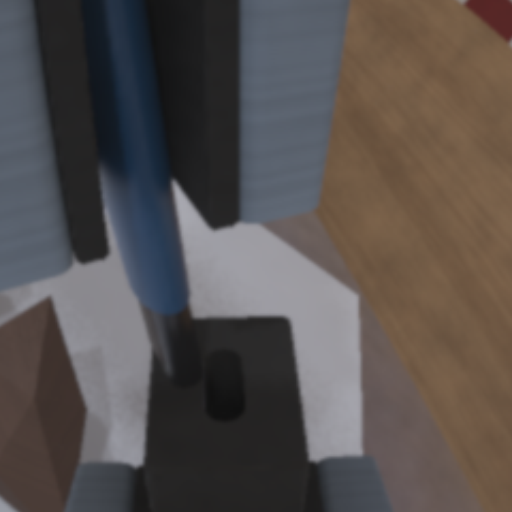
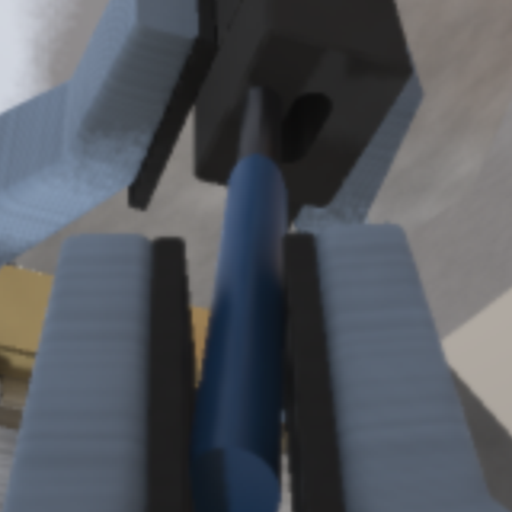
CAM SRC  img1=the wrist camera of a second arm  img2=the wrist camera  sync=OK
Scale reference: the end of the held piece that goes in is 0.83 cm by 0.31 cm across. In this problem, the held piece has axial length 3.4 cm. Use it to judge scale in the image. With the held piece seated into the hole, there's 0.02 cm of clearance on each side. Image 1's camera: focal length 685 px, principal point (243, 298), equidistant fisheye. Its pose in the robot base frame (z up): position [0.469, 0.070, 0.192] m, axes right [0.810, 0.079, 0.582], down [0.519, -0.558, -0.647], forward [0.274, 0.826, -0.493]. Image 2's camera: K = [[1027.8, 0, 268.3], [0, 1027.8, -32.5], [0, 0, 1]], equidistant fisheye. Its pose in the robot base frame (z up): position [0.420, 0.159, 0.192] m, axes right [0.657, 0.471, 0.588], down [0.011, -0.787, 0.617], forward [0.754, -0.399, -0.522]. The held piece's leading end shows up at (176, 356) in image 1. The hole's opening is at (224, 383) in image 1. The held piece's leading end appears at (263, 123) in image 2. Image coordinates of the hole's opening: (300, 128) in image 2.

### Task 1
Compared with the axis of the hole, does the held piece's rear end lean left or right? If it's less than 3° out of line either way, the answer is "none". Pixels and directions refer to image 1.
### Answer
Left
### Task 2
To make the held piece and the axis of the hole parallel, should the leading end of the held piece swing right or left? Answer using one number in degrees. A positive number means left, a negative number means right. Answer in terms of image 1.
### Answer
6
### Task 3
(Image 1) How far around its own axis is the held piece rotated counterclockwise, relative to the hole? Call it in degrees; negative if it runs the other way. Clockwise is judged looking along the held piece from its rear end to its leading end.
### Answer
22
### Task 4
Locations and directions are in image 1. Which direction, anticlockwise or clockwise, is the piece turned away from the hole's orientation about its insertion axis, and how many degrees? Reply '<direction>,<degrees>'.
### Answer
anticlockwise,22
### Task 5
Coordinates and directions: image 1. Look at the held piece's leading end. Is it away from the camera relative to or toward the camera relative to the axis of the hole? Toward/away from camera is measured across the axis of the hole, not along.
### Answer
Away
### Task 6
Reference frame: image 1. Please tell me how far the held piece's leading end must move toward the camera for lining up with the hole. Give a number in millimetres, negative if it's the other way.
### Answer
1.6
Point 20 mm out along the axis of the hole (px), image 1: (219, 181)
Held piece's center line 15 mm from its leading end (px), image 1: (141, 211)
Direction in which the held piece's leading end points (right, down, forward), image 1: [0.11, 0.76, 0.64]
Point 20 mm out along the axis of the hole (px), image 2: (321, 320)
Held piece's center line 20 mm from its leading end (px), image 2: (247, 317)
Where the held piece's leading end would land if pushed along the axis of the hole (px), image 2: (261, 106)
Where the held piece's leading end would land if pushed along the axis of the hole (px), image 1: (177, 373)
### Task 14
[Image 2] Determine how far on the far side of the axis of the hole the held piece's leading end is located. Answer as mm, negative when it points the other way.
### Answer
-3.0
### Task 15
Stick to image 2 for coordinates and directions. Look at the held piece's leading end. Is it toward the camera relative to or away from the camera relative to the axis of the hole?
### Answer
Toward
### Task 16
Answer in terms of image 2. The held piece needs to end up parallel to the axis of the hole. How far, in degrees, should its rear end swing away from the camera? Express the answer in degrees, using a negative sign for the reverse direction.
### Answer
3
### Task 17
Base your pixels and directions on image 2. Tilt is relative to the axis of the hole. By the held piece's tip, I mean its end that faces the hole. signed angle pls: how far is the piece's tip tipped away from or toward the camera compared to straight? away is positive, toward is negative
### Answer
+3°
